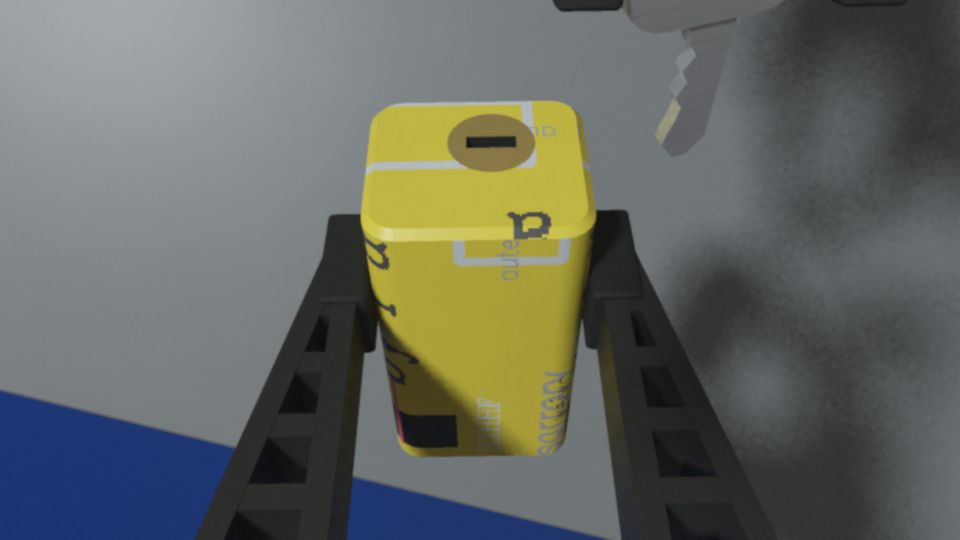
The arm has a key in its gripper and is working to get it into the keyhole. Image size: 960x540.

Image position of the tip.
[674, 150]
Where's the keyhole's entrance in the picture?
[491, 142]
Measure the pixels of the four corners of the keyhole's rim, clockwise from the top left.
[466, 136], [515, 136], [516, 147], [466, 148]
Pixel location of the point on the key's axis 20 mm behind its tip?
[702, 36]
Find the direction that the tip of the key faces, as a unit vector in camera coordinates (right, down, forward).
[0.01, 0.61, 0.79]
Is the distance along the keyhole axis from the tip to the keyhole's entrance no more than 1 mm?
Yes
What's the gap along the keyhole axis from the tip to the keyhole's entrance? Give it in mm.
0.2 mm
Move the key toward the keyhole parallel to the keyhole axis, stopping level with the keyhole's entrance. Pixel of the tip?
[674, 151]
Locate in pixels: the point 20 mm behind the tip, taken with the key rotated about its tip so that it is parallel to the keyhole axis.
[700, 31]
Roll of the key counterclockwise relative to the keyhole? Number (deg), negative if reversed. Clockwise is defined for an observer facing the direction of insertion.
18
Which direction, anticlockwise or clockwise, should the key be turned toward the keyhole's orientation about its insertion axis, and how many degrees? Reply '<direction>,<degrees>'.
clockwise,18
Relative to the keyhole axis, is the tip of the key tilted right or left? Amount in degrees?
Left, 1°
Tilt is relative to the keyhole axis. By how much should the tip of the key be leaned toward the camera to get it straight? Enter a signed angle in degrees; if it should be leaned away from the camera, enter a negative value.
3°
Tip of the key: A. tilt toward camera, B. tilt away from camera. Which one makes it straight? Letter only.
A
